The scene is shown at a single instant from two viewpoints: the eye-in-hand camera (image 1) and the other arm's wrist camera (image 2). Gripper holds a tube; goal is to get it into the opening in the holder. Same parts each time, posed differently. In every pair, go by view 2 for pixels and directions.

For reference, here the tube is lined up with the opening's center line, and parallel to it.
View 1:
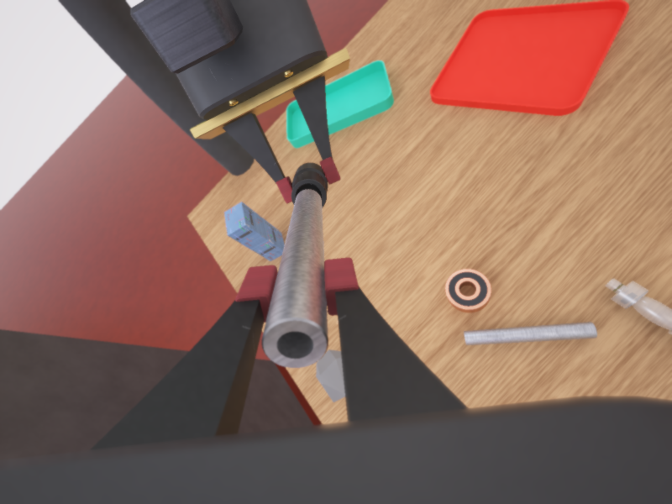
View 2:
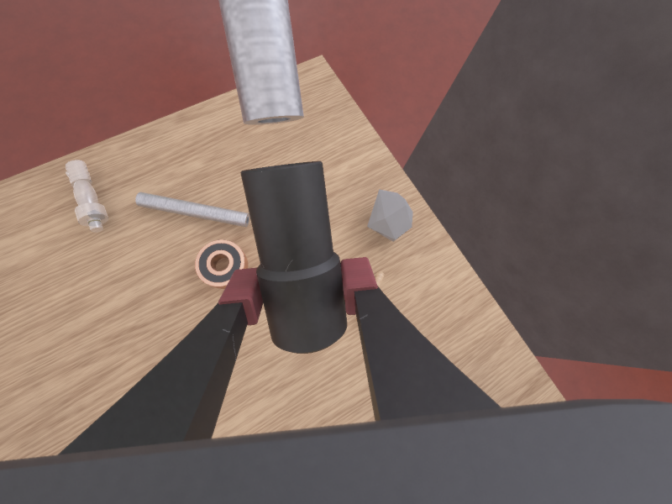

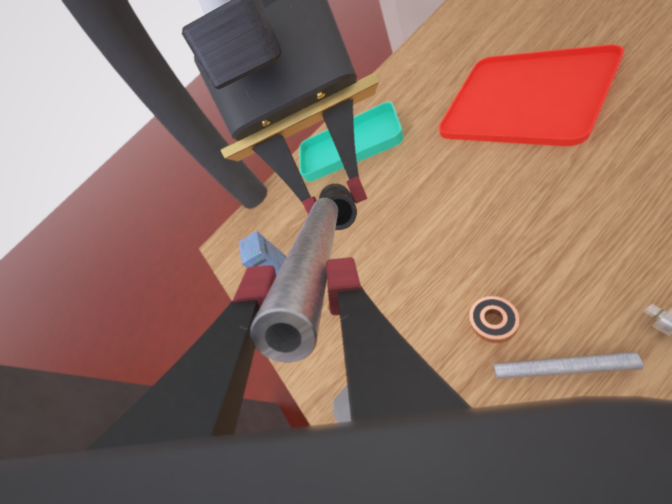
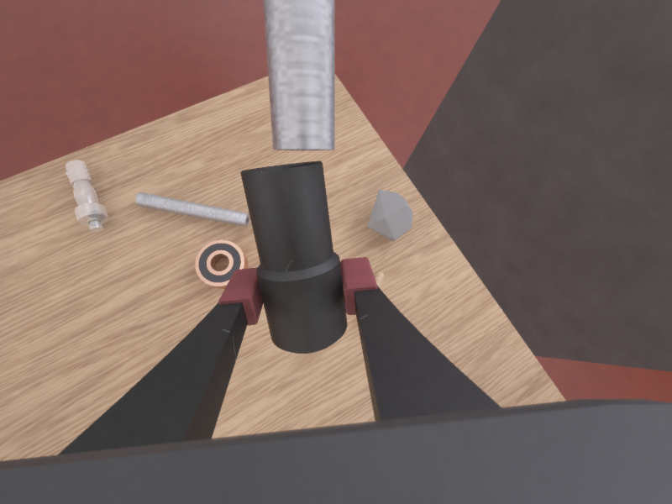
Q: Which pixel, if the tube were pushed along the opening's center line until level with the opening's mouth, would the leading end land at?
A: (306, 163)
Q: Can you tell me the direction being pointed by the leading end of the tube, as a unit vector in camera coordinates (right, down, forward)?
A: [0.00, 0.95, 0.31]

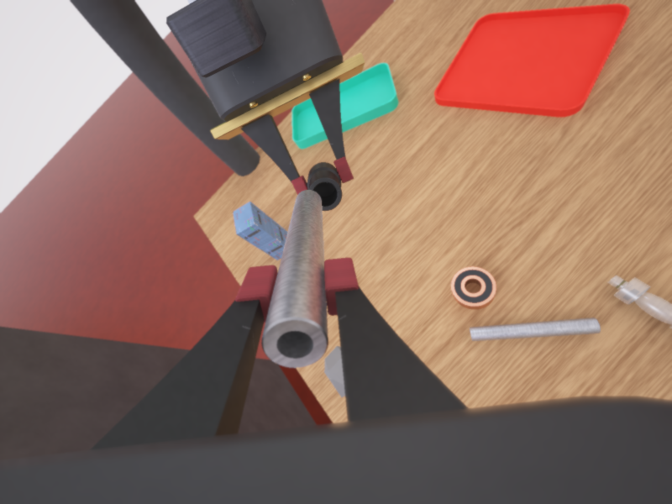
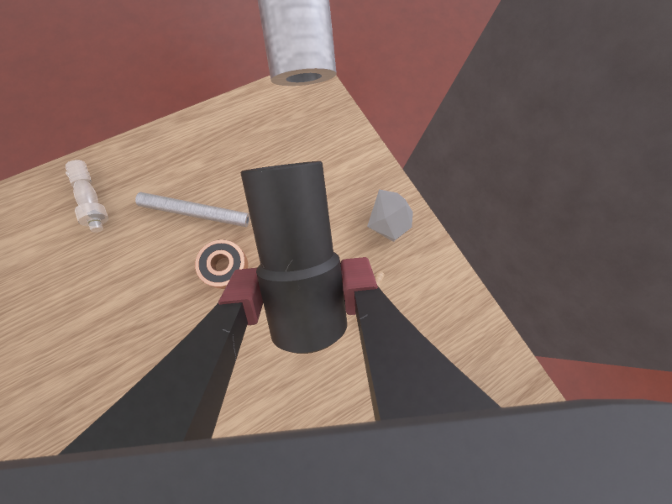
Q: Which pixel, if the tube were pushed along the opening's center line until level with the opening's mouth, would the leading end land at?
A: (315, 162)
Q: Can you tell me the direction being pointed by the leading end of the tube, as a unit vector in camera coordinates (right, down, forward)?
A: [0.11, 0.93, 0.34]

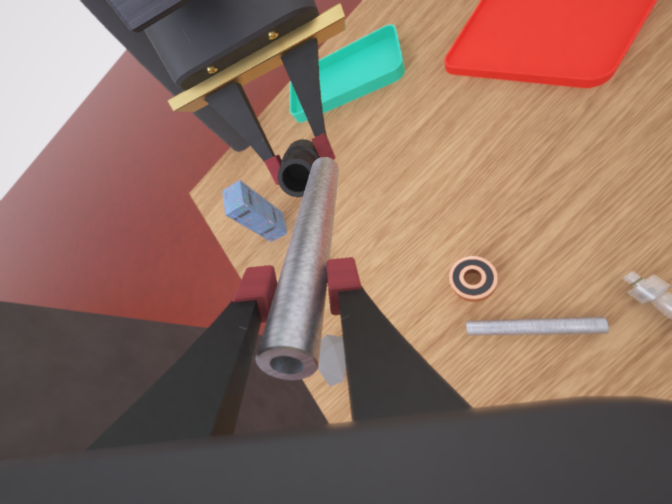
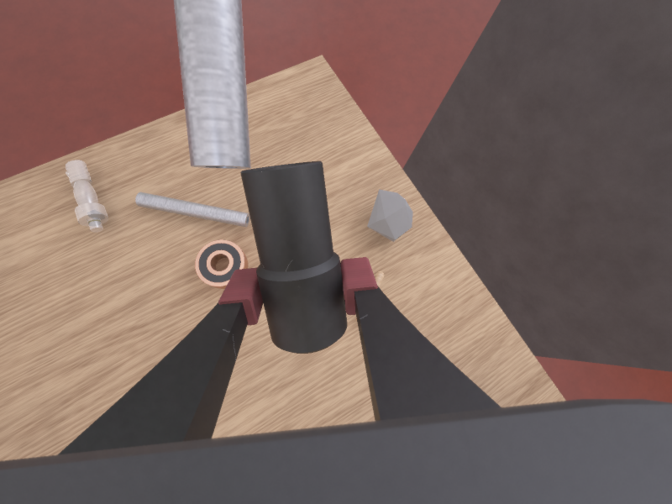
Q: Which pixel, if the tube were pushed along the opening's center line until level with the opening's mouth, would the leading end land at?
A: (223, 172)
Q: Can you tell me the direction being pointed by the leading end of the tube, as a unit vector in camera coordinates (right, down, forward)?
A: [-0.01, 0.97, 0.23]
